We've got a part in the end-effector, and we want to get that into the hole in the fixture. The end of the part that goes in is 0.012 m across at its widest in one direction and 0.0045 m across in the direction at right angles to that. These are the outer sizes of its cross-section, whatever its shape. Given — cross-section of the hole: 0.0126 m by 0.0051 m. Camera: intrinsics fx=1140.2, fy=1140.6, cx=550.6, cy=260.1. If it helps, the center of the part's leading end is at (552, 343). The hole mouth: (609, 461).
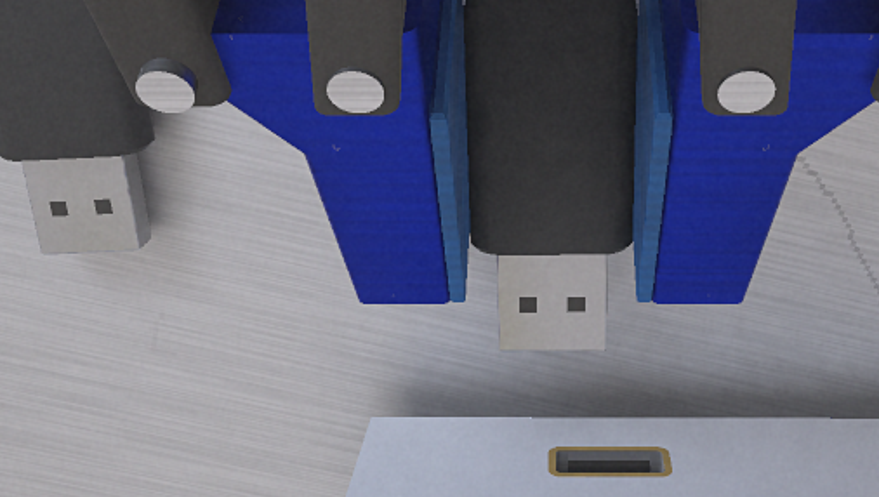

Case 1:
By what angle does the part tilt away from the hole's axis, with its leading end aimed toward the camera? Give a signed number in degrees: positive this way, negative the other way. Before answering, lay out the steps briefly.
Leading end at (552, 343)
30 mm back along its center line: (550, 79)
If it were straight, that would be at (552, 79)
The difference has a component of 0.0 px toward the camera
At about 1.93 px/mm, that's 0.0 / 1.93 = 0.0 mm
Its rear end leans asin(0.0 / 30) = 0° that way
So: 0
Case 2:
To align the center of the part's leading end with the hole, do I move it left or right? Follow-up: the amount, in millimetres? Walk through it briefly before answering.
Leading end at (552, 343), hole at (609, 461)
Gap along the axis ≈ 14.8 mm
Pushed straight in, it lands at (552, 459)
Its miss has a component of 57.2 px left
Scale that way ≈ 8.54 px/mm
Offset = 57.2 / 8.54 = 6.7 mm
So: 6.7 mm right
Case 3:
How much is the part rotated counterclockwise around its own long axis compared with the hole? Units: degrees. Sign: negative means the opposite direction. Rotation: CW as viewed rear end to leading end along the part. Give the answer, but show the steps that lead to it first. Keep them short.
Across its leading end, its midline runs from (499, 344) to (605, 343)
Matched to the hole, that would run from (499, 343) to (605, 343)
So it's rolled about 0°
So: 0
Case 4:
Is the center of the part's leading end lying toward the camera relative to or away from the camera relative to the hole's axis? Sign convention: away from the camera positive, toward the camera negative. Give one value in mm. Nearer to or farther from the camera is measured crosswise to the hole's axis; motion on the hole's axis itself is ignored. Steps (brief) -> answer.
Leading end at (552, 343), hole at (609, 461)
Gap along the axis ≈ 14.8 mm
Pushed straight in, it lands at (552, 459)
Its miss has a component of 1.6 px away from the camera
Scale that way ≈ 4.36 px/mm
Offset = 1.6 / 4.36 = 0.4 mm
So: 0.4
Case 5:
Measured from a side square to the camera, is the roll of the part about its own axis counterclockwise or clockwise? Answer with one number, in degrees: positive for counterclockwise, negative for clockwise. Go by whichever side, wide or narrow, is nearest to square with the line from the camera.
0
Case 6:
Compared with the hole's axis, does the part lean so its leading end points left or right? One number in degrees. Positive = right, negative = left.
0
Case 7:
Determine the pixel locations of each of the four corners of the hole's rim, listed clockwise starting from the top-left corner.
(555, 450), (661, 450), (665, 473), (555, 472)
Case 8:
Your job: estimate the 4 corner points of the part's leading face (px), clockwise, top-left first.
(500, 335), (604, 335), (606, 351), (498, 352)
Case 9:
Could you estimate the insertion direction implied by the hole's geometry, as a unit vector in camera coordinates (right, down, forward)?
[0.00, 0.94, 0.35]
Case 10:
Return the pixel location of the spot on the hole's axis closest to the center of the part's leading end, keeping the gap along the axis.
(611, 345)
